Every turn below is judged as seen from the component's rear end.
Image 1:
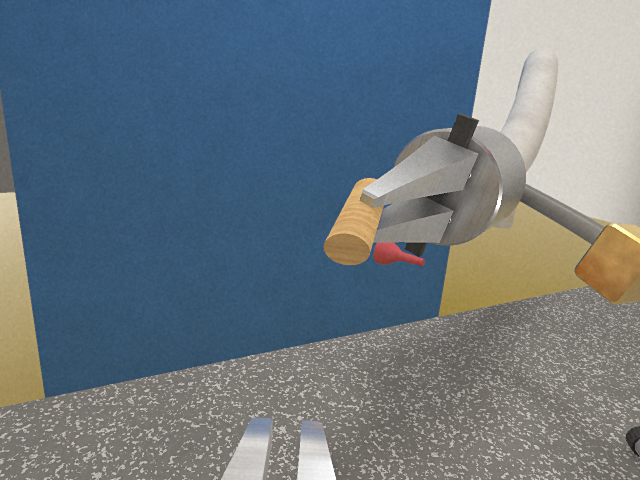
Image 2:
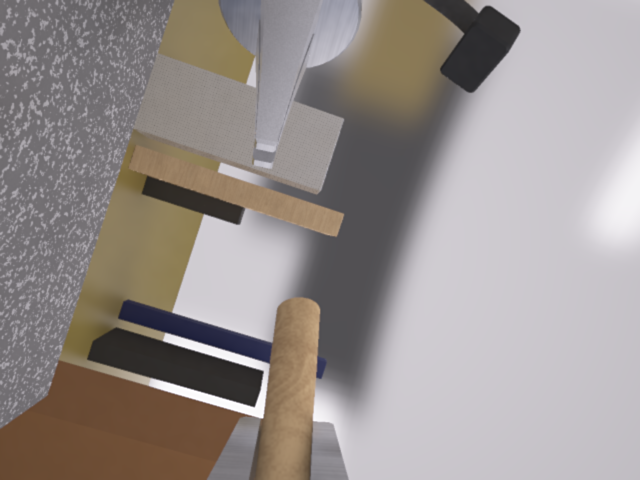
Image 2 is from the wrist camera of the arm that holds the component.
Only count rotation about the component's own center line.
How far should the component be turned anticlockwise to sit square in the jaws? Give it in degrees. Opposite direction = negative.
12.4
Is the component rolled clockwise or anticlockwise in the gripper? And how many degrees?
clockwise, 12.4 deg
